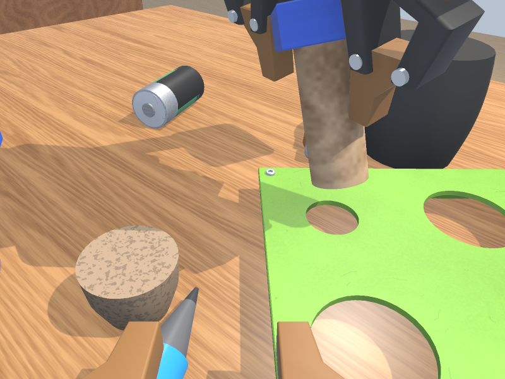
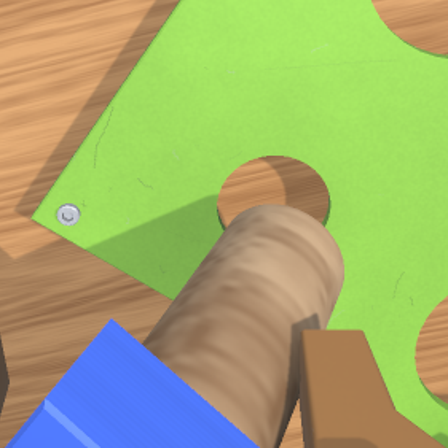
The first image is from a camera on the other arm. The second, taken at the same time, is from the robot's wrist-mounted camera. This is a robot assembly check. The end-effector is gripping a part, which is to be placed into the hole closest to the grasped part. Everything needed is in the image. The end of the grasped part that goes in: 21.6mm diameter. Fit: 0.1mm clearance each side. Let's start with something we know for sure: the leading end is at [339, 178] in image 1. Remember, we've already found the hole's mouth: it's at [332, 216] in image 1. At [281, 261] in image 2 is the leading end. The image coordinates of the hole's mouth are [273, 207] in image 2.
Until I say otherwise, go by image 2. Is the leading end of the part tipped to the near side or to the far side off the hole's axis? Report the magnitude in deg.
Far side, 3 degrees
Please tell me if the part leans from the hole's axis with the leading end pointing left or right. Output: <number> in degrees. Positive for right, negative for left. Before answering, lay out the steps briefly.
Leading end at [281, 261]
30 mm back along its center line: [218, 376]
If it were straight, that would be at [299, 387]
The difference has a component of 79.2 px left
At about 7.5 px/mm, that's 79.2 / 7.5 = 10.6 mm
Its back end leans asin(10.6 / 30) = 21° that way, so its leading end points right
Final answer: 21
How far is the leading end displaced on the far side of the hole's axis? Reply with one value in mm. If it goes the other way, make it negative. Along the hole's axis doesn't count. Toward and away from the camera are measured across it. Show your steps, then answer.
Image 2: leading end at [281, 261], hole at [273, 207]
Image 1: leading end at [339, 178], hole at [332, 216]
Let g be the gap along the axis, d the offset away from image 2's camera, and s the offset to the right in image 2
s ≈ 0.0 mm
In image 2 it looks 9.2 mm out along the axis: 0.48 g + 0.88 d = 9.2
In image 1 it looks 14.8 mm out along the axis: 0.78 g - 0.55 d - 0.3 s = 14.8
Solving: g = 19.0 mm, d = 0.1 mm
Final answer: 0.1
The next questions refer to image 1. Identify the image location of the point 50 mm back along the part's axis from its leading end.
[324, 42]
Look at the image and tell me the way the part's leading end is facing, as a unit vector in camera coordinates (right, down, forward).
[0.18, 0.93, 0.32]
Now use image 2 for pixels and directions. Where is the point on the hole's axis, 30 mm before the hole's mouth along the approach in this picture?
[286, 300]
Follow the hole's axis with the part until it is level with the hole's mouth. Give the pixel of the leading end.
[273, 207]
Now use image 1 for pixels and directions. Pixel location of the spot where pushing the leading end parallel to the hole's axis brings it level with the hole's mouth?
[332, 216]
